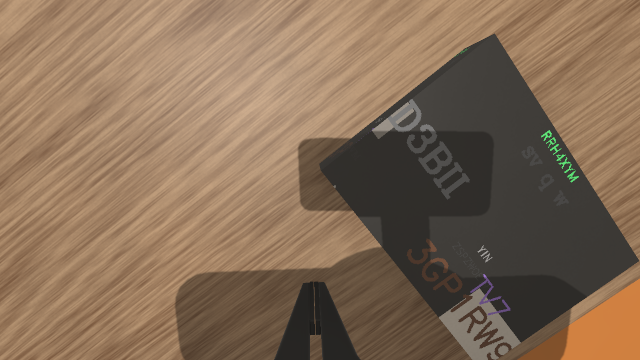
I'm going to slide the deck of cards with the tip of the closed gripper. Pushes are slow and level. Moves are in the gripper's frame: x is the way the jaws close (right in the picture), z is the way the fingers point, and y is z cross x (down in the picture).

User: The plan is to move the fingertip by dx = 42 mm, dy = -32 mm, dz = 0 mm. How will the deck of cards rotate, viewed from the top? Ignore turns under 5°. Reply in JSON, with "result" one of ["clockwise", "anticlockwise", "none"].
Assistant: {"result": "clockwise"}

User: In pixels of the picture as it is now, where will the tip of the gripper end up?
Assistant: (429, 198)

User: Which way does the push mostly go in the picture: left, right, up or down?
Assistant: right

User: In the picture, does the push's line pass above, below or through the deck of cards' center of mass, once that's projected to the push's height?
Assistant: Above it

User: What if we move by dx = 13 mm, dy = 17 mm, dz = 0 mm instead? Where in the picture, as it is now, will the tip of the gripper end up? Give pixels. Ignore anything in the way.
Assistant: (348, 328)
